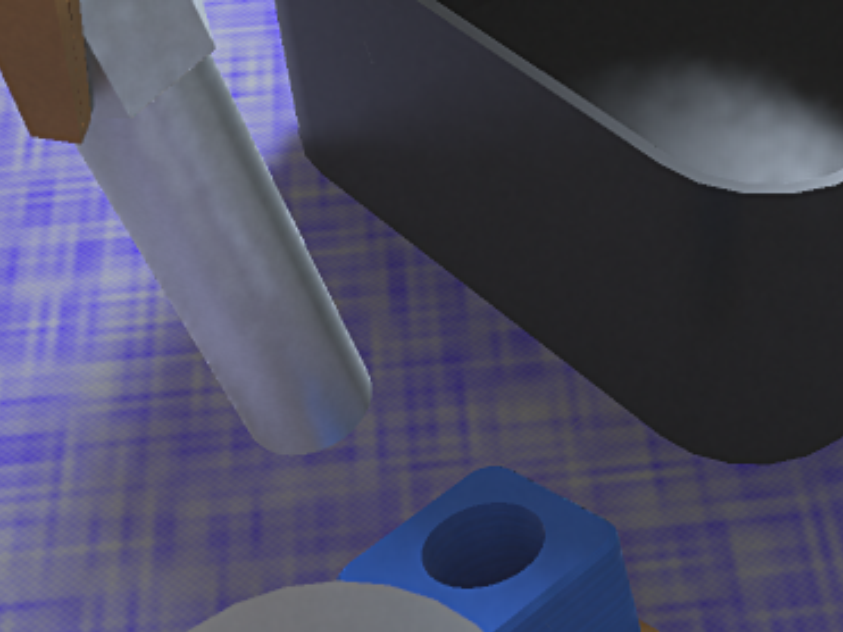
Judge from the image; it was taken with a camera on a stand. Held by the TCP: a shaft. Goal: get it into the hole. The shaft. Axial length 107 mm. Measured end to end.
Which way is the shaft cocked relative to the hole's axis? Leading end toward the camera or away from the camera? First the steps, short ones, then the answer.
If it were straight, the shaft would be seen about 57° from end-on
It's seen about 43° from end-on
Its back end leans 57 - 43 = 14° toward the camera, so its leading end points away from the camera
Answer: Away
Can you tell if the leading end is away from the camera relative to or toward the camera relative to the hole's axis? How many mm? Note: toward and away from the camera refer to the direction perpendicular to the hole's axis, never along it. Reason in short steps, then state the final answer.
Leading end at (308, 401), hole at (483, 544)
Gap along the axis ≈ 30.7 mm
Pushed straight in, it lands at (363, 548)
Its miss has a component of 34.4 px away from the camera
Scale that way ≈ 3.85 px/mm
Offset = 34.4 / 3.85 = 8.9 mm
Answer: Away, 8.9 mm
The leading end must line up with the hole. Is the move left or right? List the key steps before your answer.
Leading end at (308, 401), hole at (483, 544)
Gap along the axis ≈ 30.7 mm
Pushed straight in, it lands at (363, 548)
Its miss has a component of 114.9 px left
Scale that way ≈ 6.15 px/mm
Offset = 114.9 / 6.15 = 18.7 mm
Answer: Right
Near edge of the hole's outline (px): (498, 583)
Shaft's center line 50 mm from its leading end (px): (181, 169)
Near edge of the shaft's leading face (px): (324, 448)
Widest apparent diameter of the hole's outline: 127 px
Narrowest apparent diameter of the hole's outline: 80 px
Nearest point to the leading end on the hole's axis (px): (436, 394)
